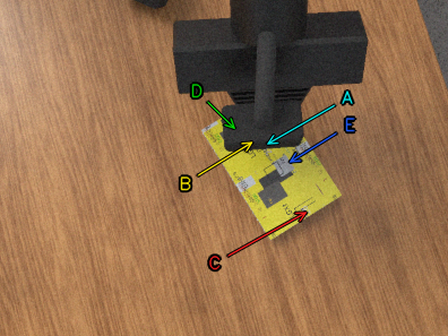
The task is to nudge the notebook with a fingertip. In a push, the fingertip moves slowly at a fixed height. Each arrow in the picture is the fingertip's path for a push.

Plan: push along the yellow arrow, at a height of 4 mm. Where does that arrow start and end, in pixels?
From (198, 175) to (251, 142)

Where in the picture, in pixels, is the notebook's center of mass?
(270, 163)

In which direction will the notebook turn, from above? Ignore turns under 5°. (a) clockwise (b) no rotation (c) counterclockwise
a
